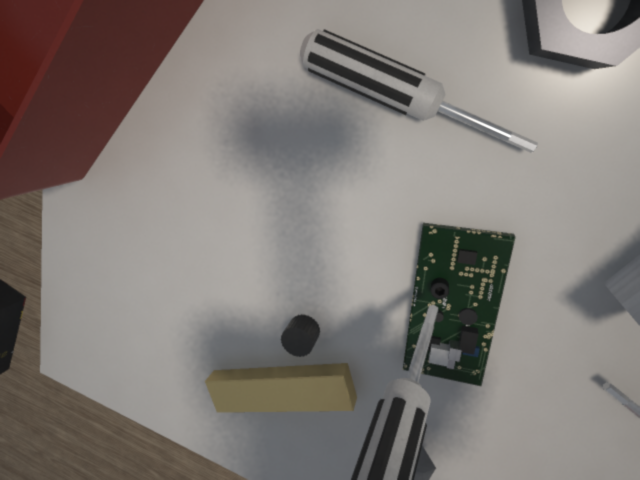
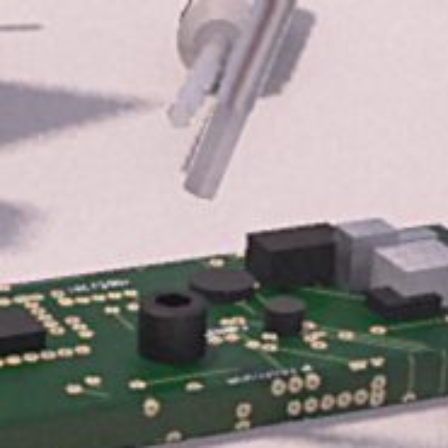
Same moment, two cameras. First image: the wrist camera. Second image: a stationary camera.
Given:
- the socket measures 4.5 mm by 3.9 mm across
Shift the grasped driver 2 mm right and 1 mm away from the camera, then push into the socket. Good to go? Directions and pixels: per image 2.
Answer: Not yet. That move goes the wrong way. Swing the grasped driver's back end 19° left, pivoting on its leading end. Roll it 3° clockwise, as seen from its back end. Shift the grasped driver 2 mm left and 1 mm away from the camera. Then slide it straight in.
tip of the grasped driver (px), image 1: (433, 308)
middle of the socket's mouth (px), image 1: (439, 291)
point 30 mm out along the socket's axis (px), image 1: (439, 329)
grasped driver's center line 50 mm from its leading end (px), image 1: (400, 420)
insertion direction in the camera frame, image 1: [0.27, -0.33, 0.90]
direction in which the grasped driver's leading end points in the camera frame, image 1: [0.41, -0.57, 0.71]
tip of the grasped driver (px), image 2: (198, 191)
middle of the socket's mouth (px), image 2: (173, 300)
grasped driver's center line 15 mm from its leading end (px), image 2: (252, 58)
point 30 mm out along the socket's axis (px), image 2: (183, 22)
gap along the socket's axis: 13 mm
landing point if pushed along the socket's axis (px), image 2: (193, 305)
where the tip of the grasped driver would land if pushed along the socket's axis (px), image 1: (434, 293)
